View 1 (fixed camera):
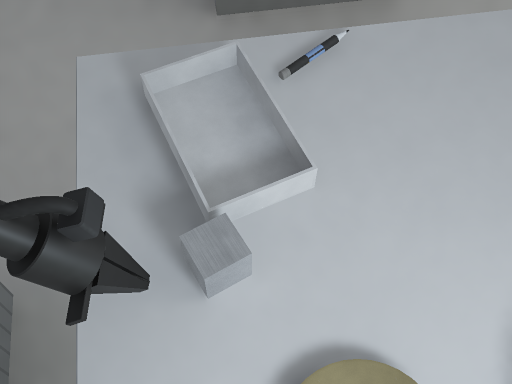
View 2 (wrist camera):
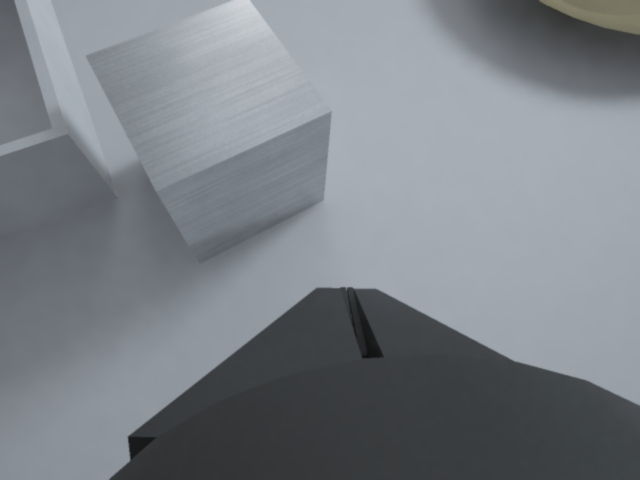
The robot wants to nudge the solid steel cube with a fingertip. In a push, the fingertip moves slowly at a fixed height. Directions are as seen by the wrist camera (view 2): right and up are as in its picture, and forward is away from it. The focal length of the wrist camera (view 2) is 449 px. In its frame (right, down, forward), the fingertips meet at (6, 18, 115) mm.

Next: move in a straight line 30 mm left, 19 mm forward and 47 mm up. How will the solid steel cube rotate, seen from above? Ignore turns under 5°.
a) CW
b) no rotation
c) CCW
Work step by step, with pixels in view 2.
The push goes from (345, 310) to (242, 141).
In view 2, it goes mostly up.
The center of mass is at (221, 138). Projected to the push's height, it's at (209, 95).
The push's line passes through the center of mass.
Pushing up, through the center of mass, slides it with almost no turn.
Answer: b
